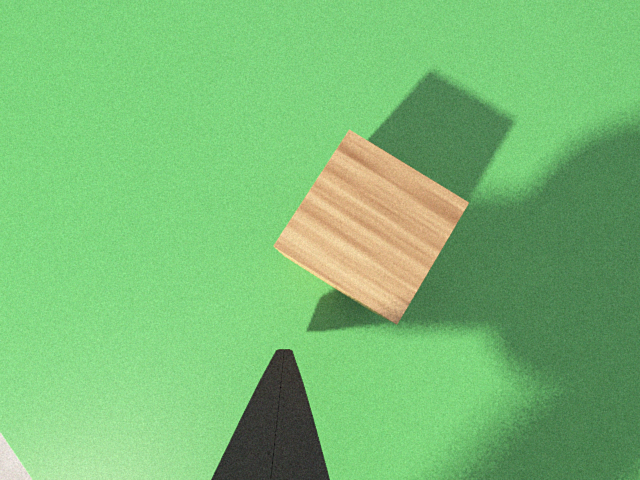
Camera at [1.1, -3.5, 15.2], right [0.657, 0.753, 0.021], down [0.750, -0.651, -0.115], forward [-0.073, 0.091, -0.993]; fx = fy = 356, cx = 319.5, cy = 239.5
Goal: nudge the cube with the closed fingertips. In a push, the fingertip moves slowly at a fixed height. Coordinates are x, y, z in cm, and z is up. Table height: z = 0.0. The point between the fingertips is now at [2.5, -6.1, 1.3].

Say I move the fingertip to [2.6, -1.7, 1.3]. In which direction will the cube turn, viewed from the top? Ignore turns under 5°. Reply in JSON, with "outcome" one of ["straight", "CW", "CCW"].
{"outcome": "CCW"}

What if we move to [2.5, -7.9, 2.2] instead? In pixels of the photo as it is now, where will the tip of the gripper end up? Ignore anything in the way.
[243, 396]

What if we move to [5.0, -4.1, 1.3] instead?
[369, 370]

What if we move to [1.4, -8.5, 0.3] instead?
[223, 371]
